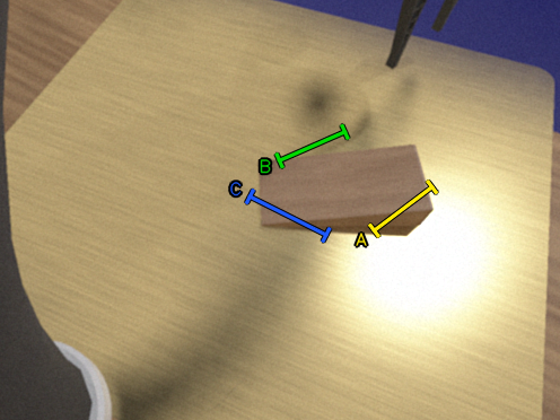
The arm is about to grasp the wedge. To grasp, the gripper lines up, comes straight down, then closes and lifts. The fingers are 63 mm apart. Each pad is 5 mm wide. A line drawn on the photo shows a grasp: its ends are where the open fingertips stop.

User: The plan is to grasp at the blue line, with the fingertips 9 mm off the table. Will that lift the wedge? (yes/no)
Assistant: no
